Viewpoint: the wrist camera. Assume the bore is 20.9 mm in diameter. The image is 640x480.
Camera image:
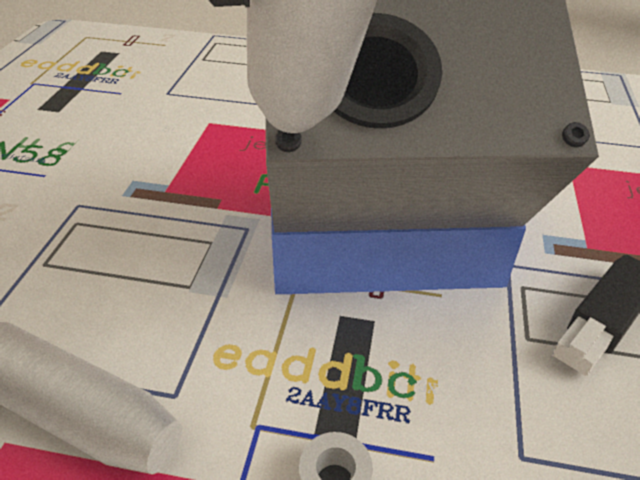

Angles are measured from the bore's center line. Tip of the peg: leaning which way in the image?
Left
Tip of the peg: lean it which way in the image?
Right
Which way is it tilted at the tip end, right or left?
left
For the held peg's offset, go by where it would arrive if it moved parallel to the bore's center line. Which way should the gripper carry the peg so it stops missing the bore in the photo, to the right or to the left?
It should carry it to the right.
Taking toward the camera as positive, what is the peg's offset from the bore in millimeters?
18.3 mm
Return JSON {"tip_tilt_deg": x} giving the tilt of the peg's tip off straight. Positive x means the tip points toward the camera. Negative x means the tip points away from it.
{"tip_tilt_deg": -6}
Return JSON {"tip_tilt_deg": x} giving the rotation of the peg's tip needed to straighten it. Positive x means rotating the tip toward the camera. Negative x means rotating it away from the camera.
{"tip_tilt_deg": 6}
